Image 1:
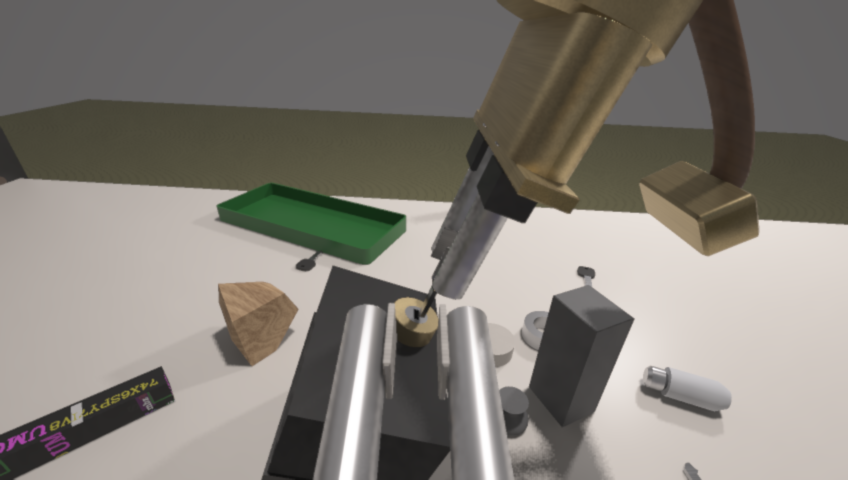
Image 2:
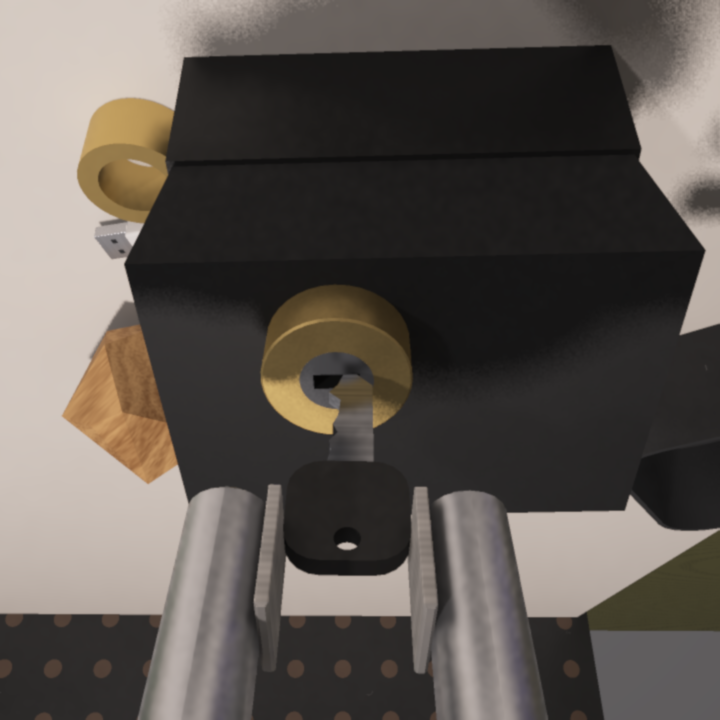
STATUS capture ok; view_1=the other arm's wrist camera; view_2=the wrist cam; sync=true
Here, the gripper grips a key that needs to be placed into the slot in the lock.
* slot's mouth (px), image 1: [416, 314]
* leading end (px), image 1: [420, 316]
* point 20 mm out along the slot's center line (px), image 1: [429, 288]
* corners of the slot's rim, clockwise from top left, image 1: [413, 308], [418, 310], [419, 320], [413, 318]
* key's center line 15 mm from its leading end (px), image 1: [430, 296]
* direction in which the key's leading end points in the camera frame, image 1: [-0.37, 0.81, 0.45]
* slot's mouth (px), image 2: [336, 381]
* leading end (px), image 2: [350, 380]
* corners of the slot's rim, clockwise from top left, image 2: [312, 374], [359, 373], [360, 387], [314, 388]
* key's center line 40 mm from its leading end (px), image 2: [346, 562]
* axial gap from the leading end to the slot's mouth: 2 mm
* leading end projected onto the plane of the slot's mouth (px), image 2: [350, 374]
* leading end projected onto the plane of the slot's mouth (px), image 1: [419, 318]
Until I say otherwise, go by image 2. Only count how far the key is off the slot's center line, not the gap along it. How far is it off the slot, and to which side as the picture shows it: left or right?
3 mm to the right
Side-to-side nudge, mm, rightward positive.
-3 mm
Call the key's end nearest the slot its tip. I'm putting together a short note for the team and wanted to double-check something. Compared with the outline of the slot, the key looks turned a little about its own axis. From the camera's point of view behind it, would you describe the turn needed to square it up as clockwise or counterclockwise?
Counterclockwise
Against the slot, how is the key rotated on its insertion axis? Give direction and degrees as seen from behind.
Clockwise 3°
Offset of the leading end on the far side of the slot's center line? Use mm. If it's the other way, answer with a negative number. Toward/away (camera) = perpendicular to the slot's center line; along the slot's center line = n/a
-2
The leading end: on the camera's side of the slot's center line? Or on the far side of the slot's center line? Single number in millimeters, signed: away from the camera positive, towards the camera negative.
-2
